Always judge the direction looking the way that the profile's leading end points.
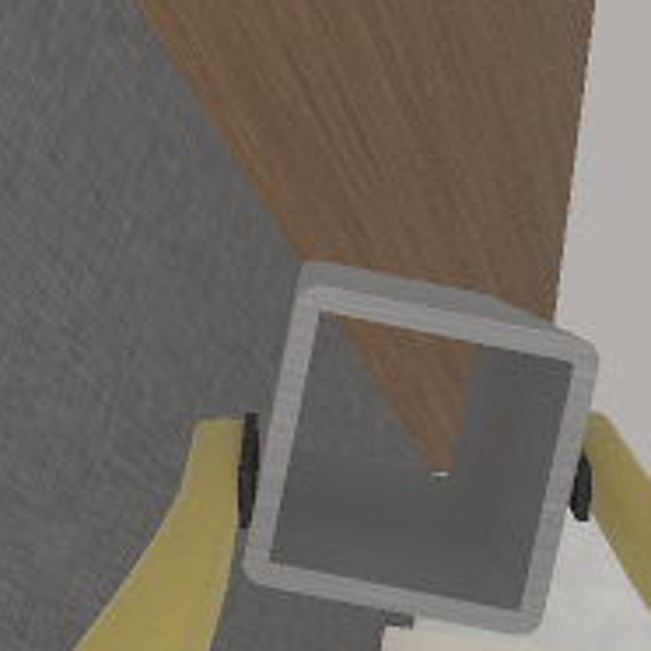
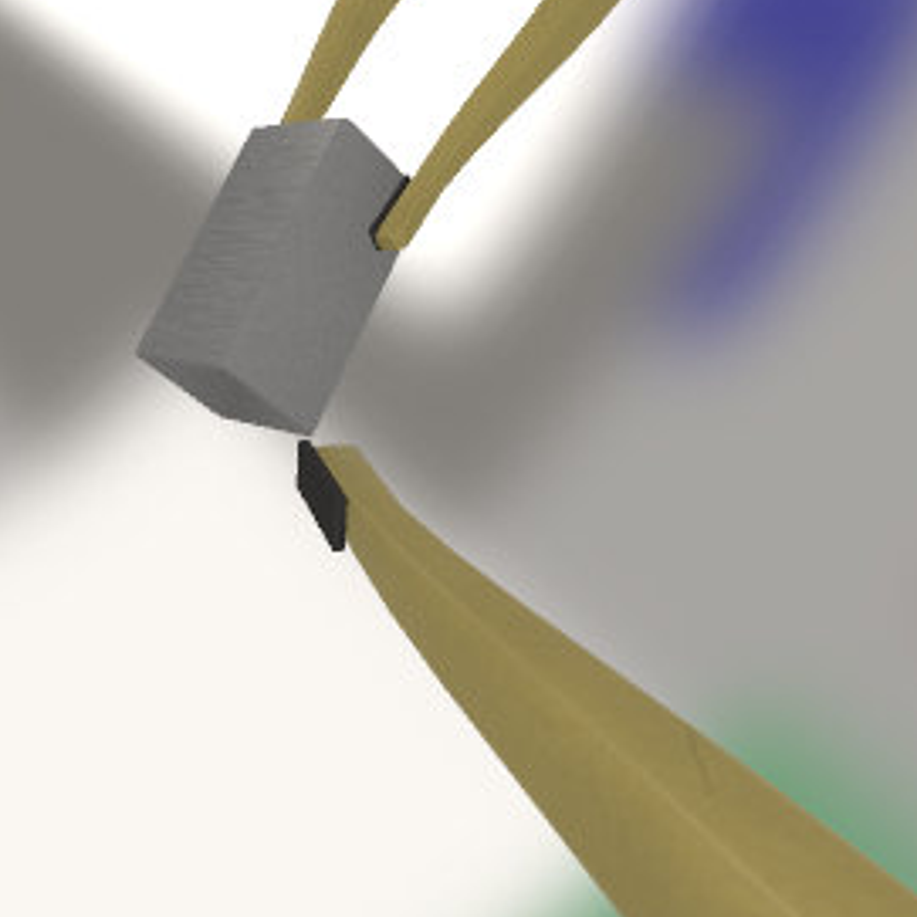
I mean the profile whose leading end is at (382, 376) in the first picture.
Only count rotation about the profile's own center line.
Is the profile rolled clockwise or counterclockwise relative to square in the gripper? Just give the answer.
clockwise
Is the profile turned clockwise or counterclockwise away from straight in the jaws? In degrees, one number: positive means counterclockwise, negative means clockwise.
-13
